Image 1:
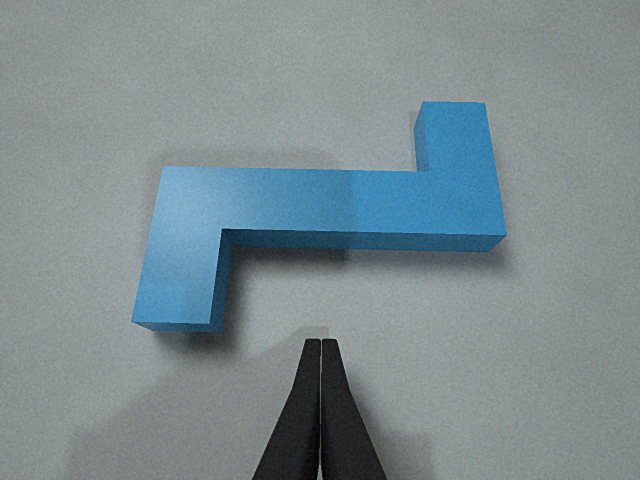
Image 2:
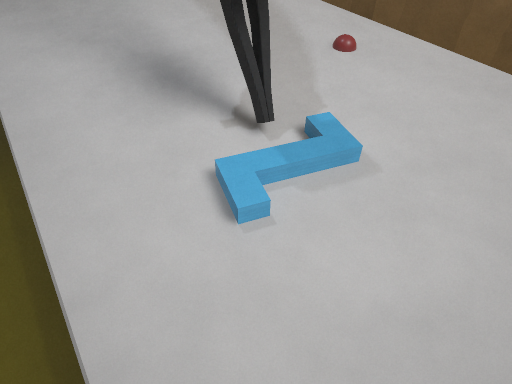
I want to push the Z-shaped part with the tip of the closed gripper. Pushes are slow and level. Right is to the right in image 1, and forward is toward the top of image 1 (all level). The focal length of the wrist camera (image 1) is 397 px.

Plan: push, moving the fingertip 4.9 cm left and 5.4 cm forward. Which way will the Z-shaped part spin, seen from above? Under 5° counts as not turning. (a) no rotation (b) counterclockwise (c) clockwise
c
